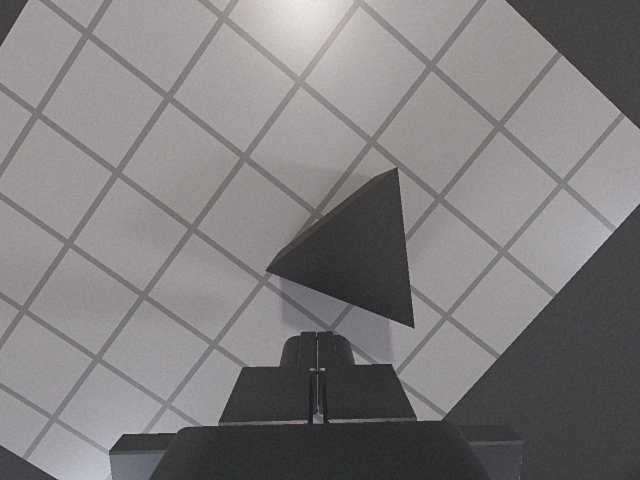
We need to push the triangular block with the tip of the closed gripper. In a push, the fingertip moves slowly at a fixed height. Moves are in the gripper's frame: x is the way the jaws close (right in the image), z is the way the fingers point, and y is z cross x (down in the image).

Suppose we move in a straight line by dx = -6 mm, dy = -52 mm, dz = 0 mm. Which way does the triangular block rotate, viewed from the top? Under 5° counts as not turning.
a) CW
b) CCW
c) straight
a

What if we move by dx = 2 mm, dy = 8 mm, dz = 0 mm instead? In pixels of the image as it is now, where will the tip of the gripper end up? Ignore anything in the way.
(321, 365)

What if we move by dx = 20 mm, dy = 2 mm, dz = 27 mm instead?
(353, 325)

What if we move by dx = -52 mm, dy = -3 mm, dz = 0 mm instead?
(200, 344)

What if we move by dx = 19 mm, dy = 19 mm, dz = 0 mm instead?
(359, 387)

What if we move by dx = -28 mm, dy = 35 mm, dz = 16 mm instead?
(263, 396)

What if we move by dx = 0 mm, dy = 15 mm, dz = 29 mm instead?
(317, 347)
